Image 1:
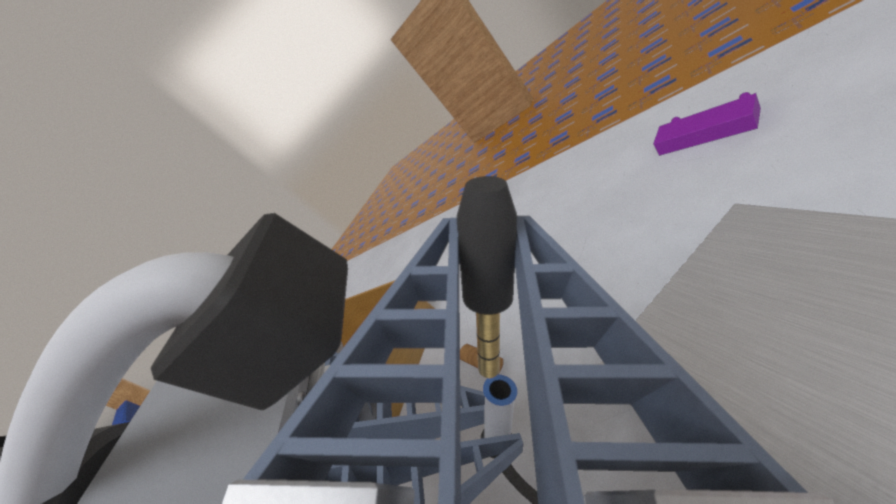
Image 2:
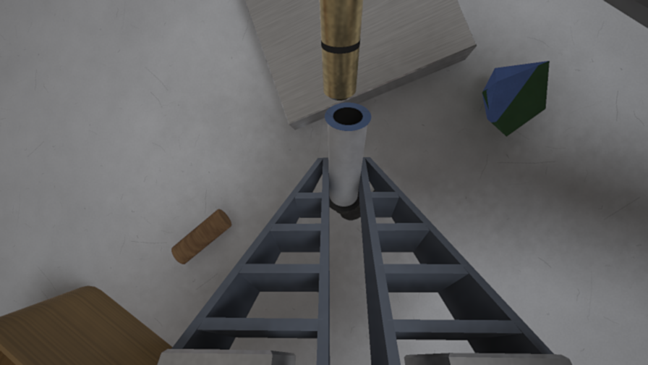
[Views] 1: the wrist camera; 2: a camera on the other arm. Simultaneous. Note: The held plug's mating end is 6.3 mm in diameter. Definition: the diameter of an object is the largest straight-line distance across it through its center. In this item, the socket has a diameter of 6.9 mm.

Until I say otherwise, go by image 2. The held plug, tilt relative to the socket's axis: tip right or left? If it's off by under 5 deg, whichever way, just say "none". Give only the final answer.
none

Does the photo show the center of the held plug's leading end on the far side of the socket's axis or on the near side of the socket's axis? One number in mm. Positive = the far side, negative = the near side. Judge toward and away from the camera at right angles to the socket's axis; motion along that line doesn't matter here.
-3.2

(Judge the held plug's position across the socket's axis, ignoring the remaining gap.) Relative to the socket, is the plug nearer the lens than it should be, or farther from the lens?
Nearer

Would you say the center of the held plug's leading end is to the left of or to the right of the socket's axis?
Left

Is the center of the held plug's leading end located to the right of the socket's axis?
No

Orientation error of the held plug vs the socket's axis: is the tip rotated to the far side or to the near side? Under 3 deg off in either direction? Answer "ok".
ok

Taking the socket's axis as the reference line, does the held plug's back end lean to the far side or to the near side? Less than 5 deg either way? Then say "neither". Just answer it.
neither
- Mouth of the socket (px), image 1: (500, 389)
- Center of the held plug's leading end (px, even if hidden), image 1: (488, 370)
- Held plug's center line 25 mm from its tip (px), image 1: (487, 311)
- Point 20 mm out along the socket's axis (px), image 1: (502, 347)
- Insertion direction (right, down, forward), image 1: [0.06, 0.82, 0.56]
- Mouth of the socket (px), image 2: (347, 116)
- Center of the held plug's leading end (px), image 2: (339, 94)
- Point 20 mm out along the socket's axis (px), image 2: (353, 11)
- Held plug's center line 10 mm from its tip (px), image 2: (340, 38)
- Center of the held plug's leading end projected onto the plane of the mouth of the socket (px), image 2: (338, 124)
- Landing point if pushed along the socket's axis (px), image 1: (488, 385)

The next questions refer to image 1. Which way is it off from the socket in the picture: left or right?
Left

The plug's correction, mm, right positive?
3.6 mm
